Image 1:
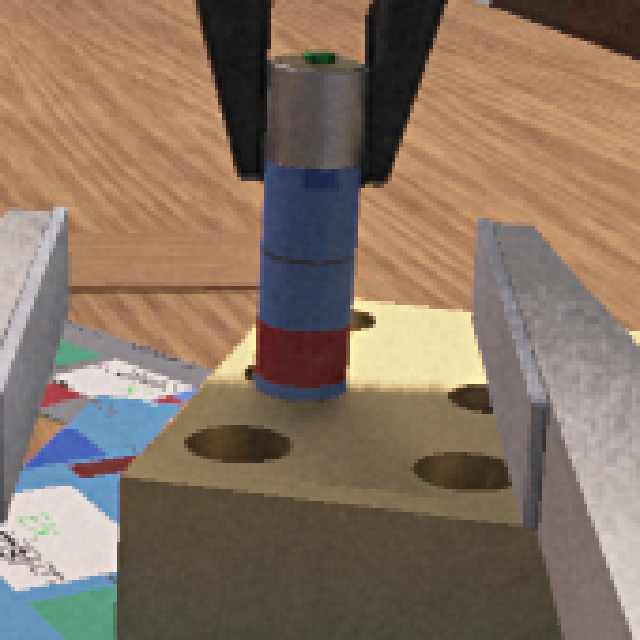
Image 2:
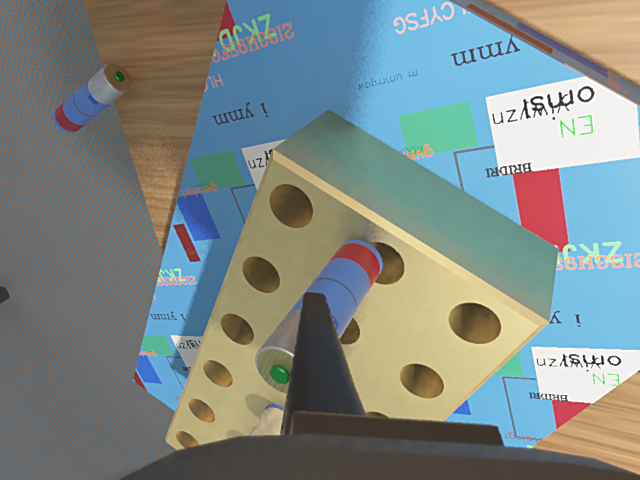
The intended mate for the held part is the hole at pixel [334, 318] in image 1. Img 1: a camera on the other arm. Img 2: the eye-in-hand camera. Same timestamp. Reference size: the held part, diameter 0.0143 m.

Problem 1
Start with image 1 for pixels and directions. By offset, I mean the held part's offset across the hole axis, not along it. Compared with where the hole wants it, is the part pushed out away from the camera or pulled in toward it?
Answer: Pulled in
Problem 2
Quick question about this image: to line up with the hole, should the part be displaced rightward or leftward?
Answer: It should be displaced rightward.
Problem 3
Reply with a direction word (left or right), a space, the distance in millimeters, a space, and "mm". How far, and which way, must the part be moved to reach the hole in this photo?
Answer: right 4.7 mm
